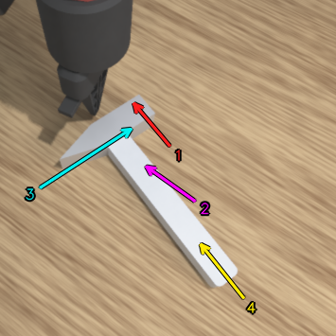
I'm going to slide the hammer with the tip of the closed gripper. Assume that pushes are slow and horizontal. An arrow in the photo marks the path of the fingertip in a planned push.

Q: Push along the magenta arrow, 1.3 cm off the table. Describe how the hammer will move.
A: It slides, and turns clockwise by about 10° (seen from above).
